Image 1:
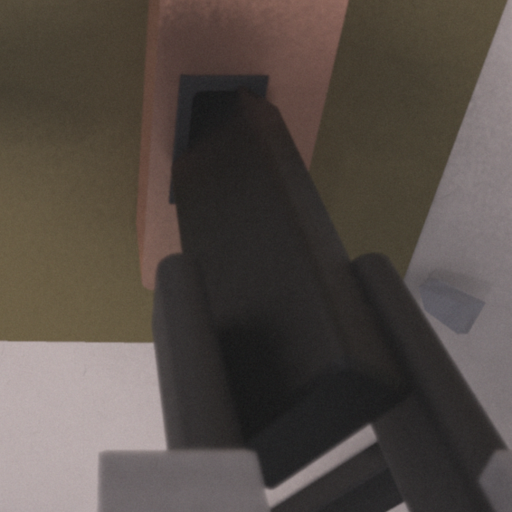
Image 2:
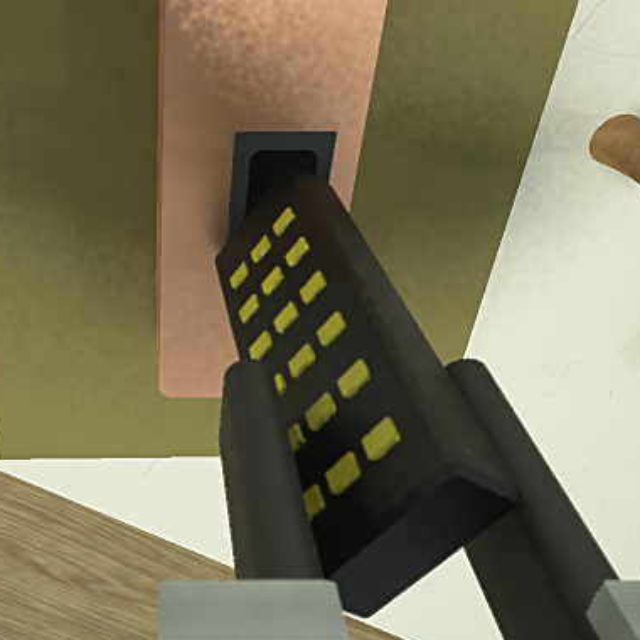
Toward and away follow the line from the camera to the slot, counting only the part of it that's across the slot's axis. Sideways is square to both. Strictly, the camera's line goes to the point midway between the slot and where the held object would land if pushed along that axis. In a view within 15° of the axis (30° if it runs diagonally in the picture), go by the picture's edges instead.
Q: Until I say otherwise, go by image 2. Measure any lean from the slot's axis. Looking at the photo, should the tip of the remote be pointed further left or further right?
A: It should be pointed further right.
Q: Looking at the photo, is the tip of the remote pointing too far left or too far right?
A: It's pointing too far left.
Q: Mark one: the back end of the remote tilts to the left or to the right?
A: right
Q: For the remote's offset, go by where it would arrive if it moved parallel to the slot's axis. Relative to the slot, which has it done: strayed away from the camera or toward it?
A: away
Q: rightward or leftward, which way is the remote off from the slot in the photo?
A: leftward
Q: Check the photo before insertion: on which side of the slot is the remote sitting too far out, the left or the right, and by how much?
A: The left, 2.1 mm
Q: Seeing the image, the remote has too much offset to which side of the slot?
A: The left
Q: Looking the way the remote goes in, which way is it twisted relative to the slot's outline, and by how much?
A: Clockwise, 32°
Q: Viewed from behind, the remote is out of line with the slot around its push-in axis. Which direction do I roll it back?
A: Counterclockwise
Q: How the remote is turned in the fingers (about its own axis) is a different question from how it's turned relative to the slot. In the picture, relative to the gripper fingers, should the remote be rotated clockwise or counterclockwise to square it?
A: It should be rotated counterclockwise.
